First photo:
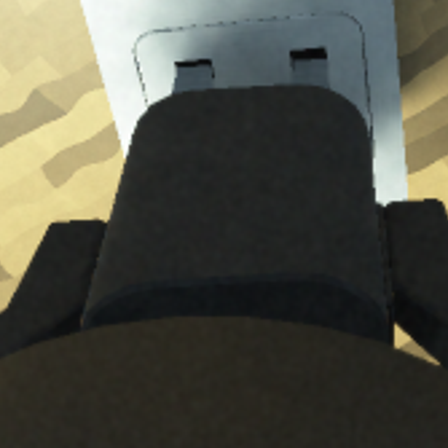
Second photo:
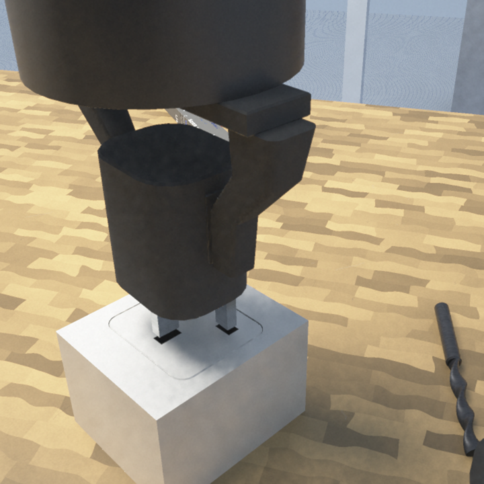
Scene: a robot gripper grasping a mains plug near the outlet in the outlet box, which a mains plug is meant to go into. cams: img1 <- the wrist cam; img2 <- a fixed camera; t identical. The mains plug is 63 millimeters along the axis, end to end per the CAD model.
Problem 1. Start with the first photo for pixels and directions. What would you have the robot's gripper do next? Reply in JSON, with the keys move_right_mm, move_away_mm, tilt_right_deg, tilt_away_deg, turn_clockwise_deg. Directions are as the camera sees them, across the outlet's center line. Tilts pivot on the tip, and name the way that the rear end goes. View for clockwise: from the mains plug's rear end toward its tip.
{"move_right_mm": 0.0, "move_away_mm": -0.1, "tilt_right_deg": 0, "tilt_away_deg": 0, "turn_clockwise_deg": -3}
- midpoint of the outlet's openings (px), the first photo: (259, 105)
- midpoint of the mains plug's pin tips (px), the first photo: (258, 111)
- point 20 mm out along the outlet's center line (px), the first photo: (254, 168)
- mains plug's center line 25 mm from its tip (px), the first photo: (252, 194)
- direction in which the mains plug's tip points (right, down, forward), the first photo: [-0.04, -0.54, 0.84]
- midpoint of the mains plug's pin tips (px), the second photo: (184, 321)
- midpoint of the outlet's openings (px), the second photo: (184, 325)
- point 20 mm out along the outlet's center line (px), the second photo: (180, 277)
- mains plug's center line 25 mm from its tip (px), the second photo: (179, 259)
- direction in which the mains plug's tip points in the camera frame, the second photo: [0.02, 0.85, 0.52]
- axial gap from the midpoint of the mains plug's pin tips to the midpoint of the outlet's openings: 0.0020 m
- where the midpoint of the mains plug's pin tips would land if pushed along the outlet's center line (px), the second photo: (184, 325)
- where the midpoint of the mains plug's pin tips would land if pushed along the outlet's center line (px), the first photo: (259, 106)
